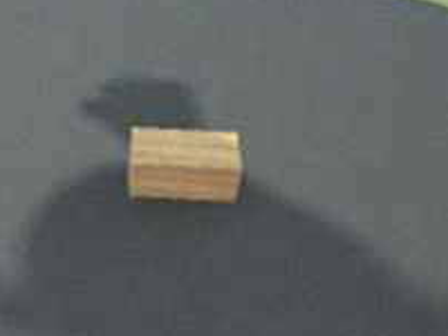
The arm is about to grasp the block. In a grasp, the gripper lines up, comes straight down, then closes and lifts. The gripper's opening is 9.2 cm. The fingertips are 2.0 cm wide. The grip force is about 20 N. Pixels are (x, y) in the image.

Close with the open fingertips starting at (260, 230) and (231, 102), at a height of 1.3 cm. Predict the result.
It's held firmly, and lifts cleanly.
